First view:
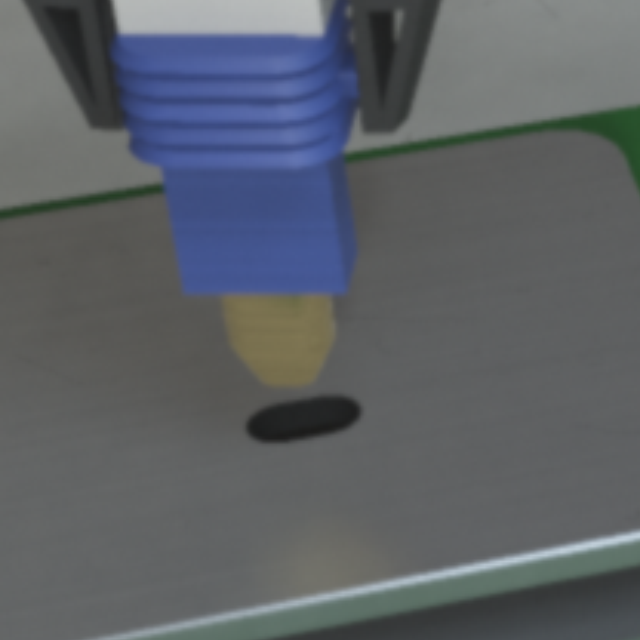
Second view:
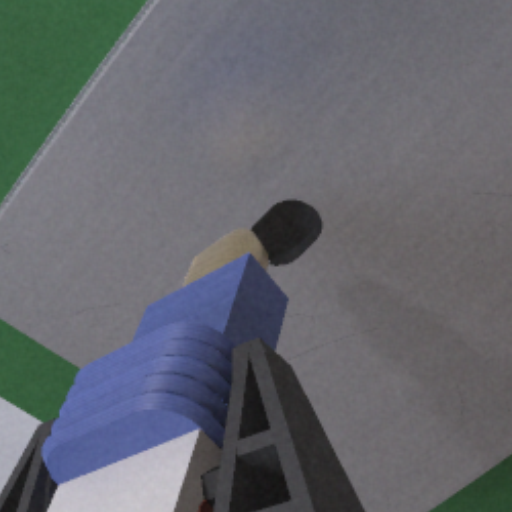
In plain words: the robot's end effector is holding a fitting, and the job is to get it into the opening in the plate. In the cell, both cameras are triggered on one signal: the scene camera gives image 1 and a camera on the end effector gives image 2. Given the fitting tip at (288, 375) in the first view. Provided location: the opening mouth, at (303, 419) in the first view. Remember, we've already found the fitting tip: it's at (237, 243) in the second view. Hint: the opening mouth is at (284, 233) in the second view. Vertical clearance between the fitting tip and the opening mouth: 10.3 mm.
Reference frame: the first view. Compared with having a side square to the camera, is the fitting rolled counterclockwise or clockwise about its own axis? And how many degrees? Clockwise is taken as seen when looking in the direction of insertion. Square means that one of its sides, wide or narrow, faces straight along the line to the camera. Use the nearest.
clockwise, 14°
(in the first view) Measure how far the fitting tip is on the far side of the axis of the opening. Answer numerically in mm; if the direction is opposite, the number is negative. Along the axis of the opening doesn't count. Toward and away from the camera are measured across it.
-7.6
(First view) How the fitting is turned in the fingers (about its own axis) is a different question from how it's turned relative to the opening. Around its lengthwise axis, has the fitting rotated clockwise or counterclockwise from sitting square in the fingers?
counterclockwise
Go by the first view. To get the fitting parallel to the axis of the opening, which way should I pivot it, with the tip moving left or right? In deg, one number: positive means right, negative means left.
2
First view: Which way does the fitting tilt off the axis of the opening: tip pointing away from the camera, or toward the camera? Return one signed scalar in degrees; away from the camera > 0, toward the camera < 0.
4
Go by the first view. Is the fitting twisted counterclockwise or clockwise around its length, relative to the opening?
clockwise
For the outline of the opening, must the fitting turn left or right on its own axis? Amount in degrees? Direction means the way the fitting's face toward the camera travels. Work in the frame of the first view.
right, 16°
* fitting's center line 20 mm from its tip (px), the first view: (263, 219)
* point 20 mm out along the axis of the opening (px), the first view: (272, 264)
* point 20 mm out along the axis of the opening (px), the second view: (271, 320)
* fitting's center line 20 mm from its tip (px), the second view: (204, 336)
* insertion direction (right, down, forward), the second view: [0.12, -0.54, 0.84]
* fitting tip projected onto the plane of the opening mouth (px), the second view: (246, 202)
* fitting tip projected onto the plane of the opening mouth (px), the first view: (304, 455)
